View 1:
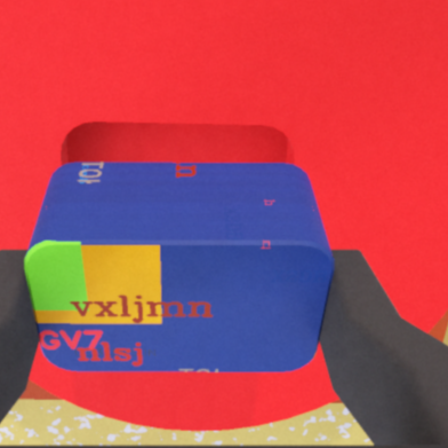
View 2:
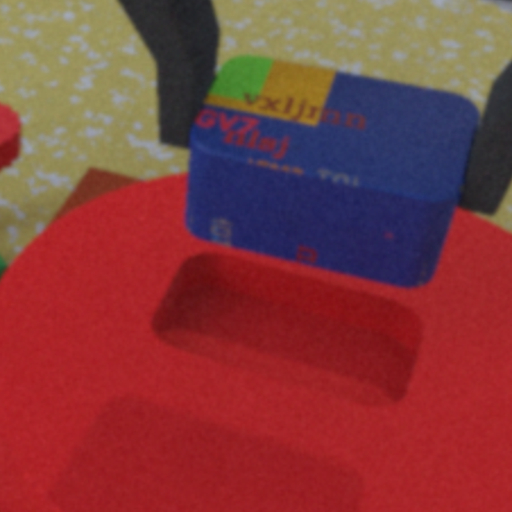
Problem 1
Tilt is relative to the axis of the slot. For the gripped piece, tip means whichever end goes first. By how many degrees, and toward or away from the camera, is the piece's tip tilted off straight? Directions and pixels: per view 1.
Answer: 10 degrees, toward the camera.
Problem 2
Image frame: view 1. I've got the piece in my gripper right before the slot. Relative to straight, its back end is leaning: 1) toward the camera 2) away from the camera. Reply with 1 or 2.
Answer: 2
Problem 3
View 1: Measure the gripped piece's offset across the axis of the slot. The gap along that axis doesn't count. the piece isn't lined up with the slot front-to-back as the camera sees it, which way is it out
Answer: forward, toward the camera
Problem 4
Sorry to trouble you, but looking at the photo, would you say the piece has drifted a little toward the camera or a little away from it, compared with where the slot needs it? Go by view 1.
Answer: toward
